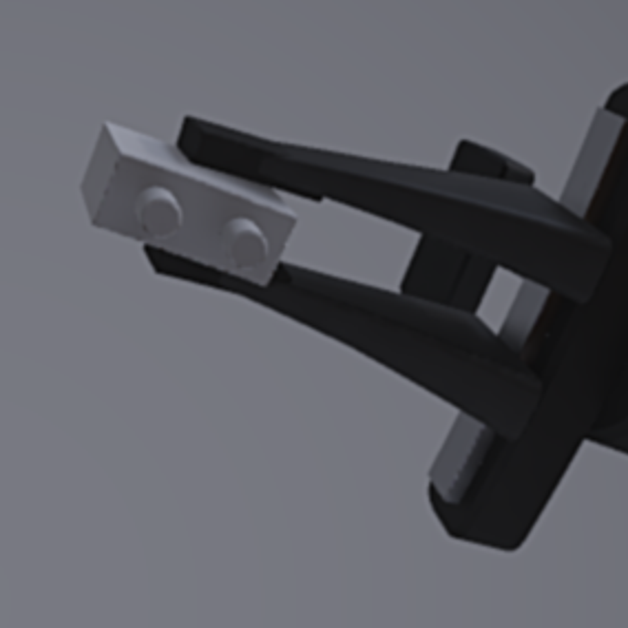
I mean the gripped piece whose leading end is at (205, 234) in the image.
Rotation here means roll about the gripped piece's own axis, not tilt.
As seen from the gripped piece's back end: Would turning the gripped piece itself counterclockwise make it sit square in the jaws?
no
